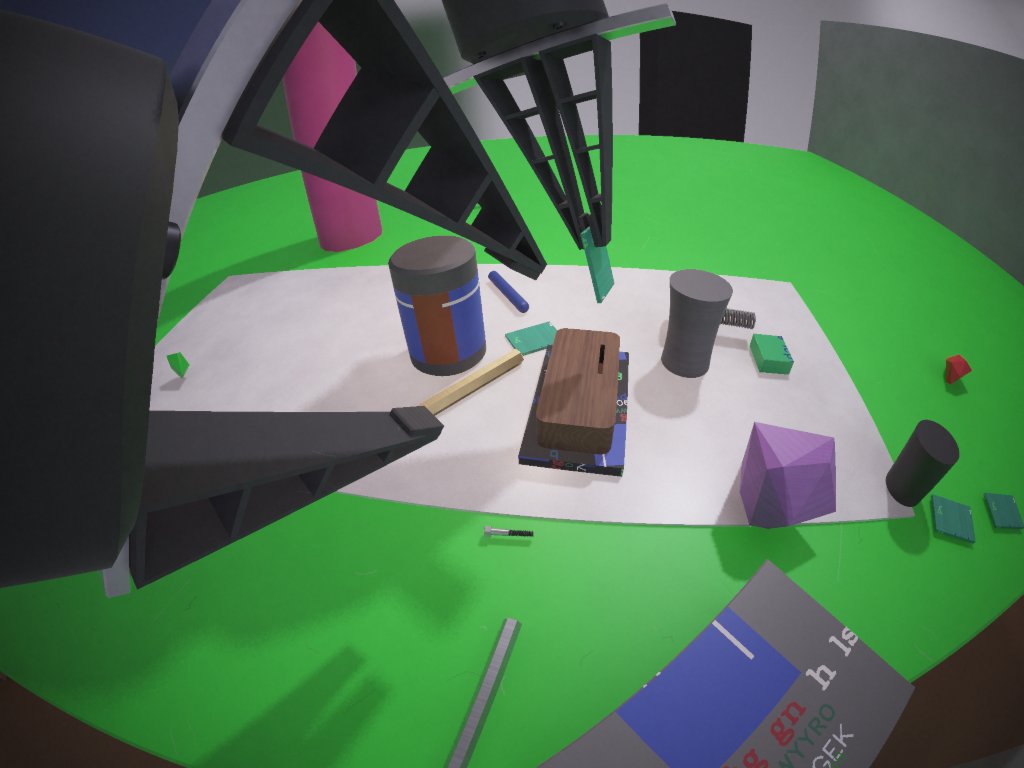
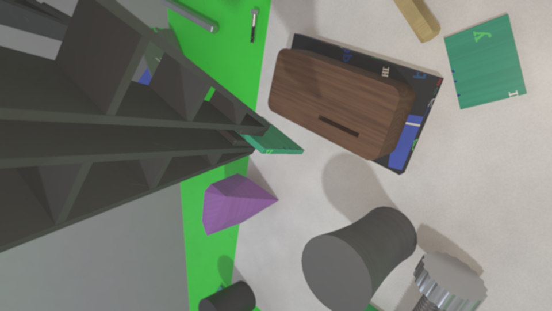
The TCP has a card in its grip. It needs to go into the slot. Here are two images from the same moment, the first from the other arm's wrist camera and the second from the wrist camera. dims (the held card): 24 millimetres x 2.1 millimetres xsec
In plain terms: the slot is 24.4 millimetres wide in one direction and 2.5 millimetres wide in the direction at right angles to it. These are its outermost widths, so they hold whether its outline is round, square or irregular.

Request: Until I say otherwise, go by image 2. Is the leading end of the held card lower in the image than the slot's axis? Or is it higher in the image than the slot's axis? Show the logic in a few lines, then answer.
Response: Leading end at x=282, y=135, slot at x=337, y=125
Gap along the axis ≈ 39.3 mm
Pushed straight in, it lands at x=335, y=124
Its miss has a component of 1.6 px toward the top of the picture
Scale that way ≈ 2.04 px/mm
Offset = 1.6 / 2.04 = 0.8 mm
=> Higher
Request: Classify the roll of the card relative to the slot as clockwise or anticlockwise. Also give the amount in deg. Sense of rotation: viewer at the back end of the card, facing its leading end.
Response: Clockwise, 12 degrees
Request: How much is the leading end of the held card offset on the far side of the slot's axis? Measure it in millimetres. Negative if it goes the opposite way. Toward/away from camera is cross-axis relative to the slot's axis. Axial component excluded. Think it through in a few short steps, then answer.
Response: Image 2: leading end at x=282, y=135, slot at x=337, y=125
Image 1: leading end at x=606, y=293, slot at x=601, y=358
Let g be the gap along the axis, d the offset away from image 2's camera, and s the offset downward in image 2
s ≈ -0.8 mm
In image 2 it looks 22.8 mm out along the axis: 0.55 g + 0.83 d = 22.8
In image 1 it looks 30.0 mm out along the axis: 0.79 g - 0.53 d + 0.32 s = 30.0
Solving: g = 39.3 mm, d = 1.4 mm
=> 1.4
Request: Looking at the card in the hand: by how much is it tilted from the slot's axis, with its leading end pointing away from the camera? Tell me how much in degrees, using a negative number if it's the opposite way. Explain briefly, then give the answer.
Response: Leading end at x=282, y=135
10 mm back along its center line: x=270, y=133
If it were straight, that would be at x=265, y=138
The difference has a component of 5.1 px nearer to the camera
At about 1.81 px/mm, that's 5.1 / 1.81 = 2.8 mm
Its back end leans asin(2.8 / 10) = 16° that way, so its leading end points further from the camera
=> 16
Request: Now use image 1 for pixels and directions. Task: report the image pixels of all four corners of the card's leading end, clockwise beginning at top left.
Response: x=610, y=284, x=614, y=284, x=601, y=303, x=597, y=303
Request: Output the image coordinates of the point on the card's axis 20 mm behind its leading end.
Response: x=596, y=252
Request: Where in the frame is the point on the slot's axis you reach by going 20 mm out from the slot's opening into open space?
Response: x=604, y=326
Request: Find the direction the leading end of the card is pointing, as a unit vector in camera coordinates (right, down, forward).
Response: [0.29, 0.85, 0.45]
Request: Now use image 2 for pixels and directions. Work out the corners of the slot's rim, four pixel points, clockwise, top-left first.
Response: x=319, y=114, x=359, y=133, x=357, y=138, x=317, y=118
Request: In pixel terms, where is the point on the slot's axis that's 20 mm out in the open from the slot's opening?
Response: x=313, y=130
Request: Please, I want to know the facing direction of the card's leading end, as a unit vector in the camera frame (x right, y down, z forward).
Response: [0.47, 0.00, 0.88]
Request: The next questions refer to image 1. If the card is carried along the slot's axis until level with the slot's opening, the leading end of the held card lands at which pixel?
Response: x=601, y=360
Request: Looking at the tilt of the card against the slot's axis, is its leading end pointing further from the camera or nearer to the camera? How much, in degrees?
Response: Nearer, 10 degrees
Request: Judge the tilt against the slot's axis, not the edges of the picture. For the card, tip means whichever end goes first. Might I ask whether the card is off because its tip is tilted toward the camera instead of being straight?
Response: Yes
